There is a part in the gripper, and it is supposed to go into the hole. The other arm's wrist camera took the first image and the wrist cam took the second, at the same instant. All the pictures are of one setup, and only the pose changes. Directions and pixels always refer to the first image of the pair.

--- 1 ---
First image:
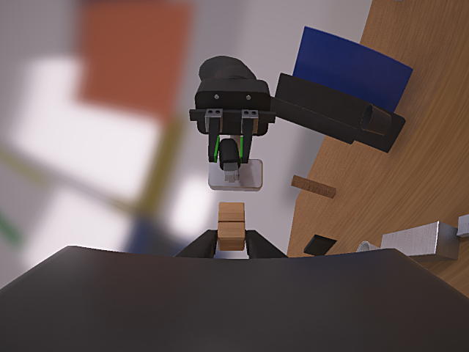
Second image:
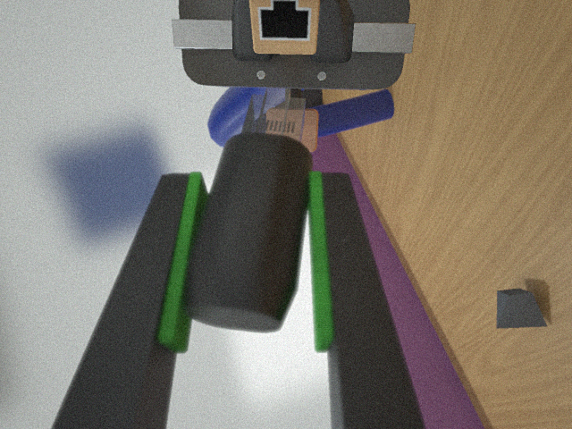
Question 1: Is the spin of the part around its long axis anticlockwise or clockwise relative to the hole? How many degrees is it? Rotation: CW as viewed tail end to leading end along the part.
0°

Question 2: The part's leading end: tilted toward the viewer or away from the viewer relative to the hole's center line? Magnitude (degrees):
0°

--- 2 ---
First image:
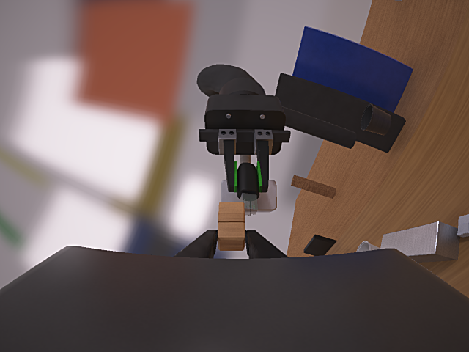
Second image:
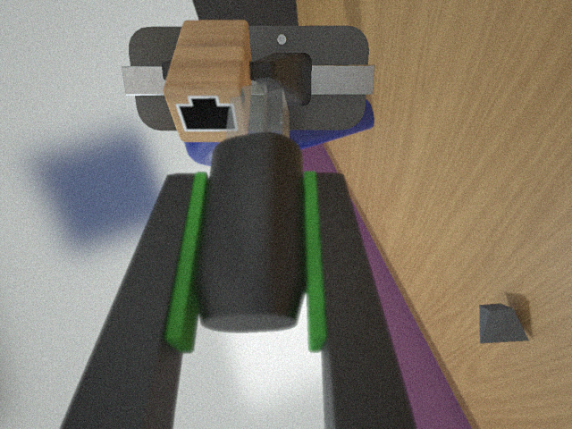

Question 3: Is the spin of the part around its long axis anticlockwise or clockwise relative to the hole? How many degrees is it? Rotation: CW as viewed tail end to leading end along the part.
12° anticlockwise

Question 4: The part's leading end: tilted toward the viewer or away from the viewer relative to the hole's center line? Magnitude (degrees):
2° away

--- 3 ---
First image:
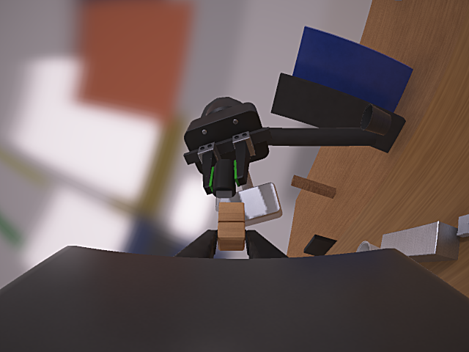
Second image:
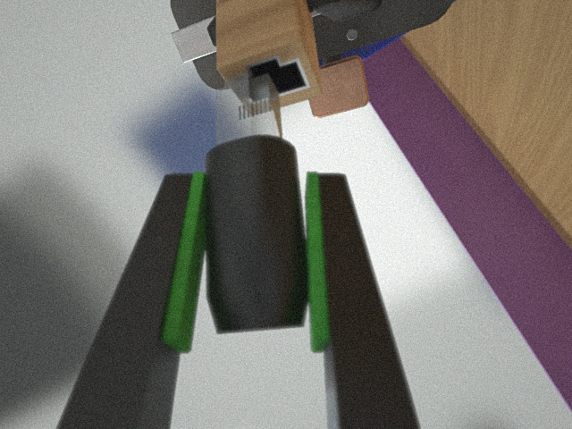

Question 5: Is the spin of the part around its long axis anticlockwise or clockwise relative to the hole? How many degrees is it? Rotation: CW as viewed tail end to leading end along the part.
0°

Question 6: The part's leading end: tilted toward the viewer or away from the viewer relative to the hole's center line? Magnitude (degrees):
2° away

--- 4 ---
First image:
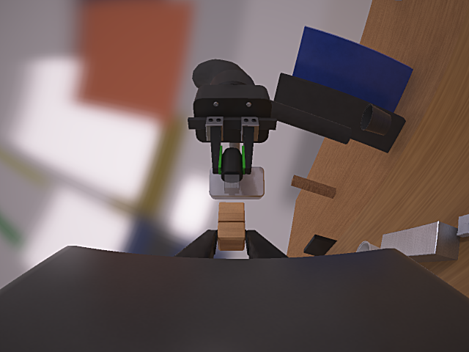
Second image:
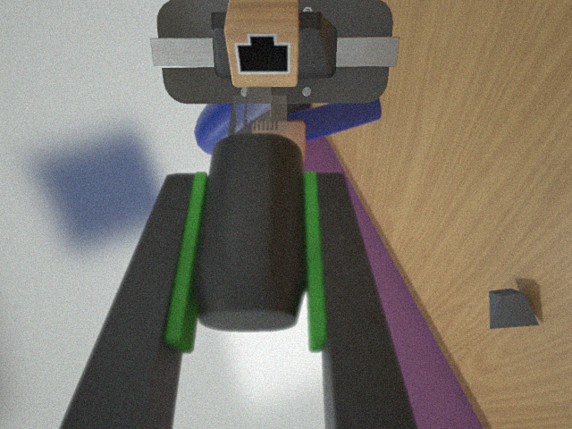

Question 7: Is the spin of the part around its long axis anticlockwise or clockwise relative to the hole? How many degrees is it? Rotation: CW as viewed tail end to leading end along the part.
0°

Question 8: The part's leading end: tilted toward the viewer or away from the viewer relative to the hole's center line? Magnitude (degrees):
0°

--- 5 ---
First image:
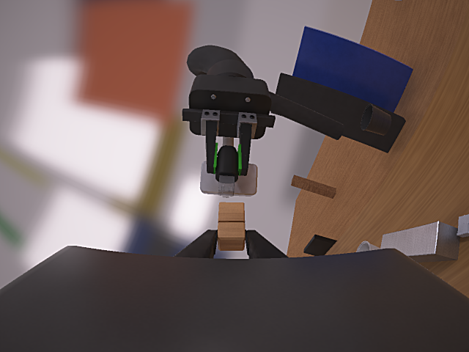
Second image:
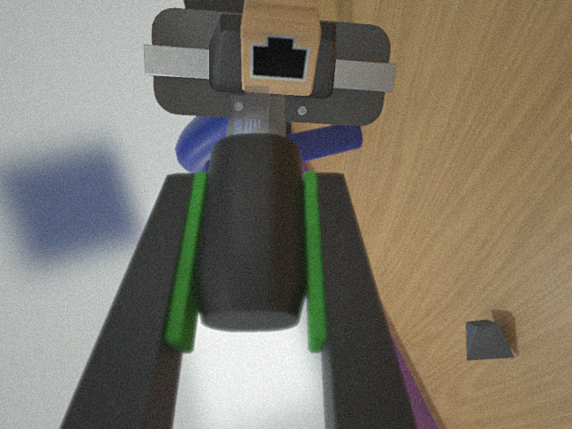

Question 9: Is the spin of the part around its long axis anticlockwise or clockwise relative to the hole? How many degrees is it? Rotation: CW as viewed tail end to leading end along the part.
5° anticlockwise

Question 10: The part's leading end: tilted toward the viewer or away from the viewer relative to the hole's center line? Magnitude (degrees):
4° away

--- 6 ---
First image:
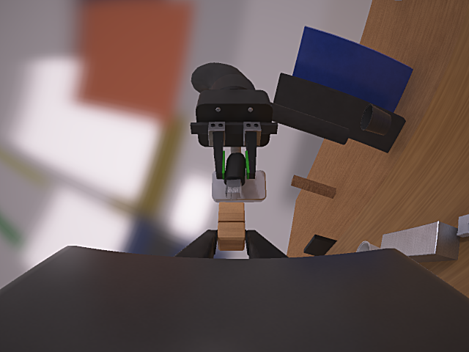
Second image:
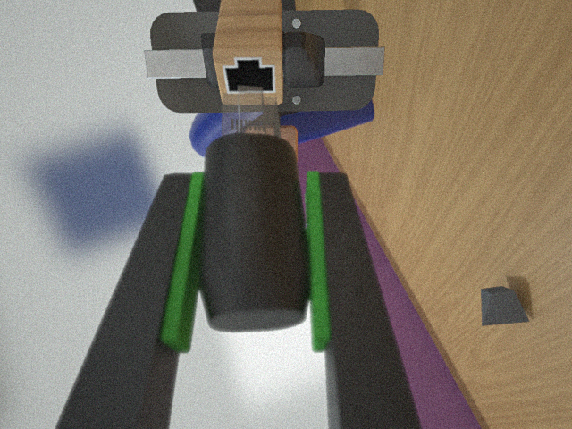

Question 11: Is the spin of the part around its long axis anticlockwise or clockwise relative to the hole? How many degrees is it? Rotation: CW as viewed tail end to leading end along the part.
9° clockwise

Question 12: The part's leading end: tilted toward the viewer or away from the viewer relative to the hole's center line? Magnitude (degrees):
0°
